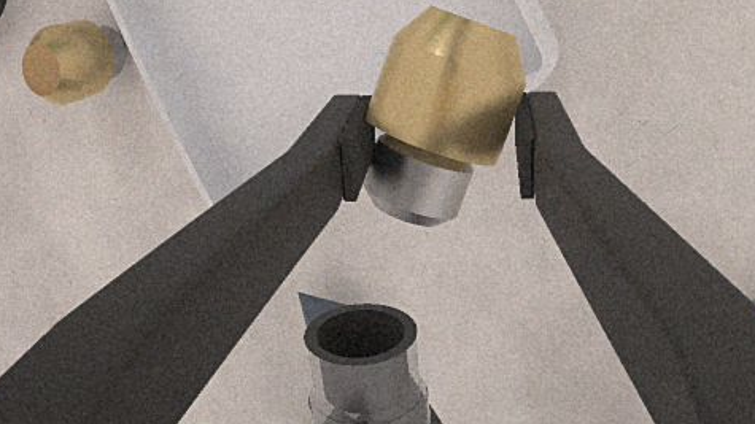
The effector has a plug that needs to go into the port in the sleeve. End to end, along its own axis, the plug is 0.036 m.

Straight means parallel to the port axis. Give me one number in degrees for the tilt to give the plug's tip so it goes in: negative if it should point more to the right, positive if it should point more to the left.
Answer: -22°
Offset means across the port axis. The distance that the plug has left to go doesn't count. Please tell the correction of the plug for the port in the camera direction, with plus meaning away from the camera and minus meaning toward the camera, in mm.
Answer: +8.0 mm
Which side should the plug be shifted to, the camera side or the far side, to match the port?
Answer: The far side, 8.0 mm.
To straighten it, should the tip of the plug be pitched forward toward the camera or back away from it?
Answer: The tip should be pitched back away from the camera.
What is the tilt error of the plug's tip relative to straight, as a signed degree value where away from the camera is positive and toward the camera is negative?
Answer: -8°
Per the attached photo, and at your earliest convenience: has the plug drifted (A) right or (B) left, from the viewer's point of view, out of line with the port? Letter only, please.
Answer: A
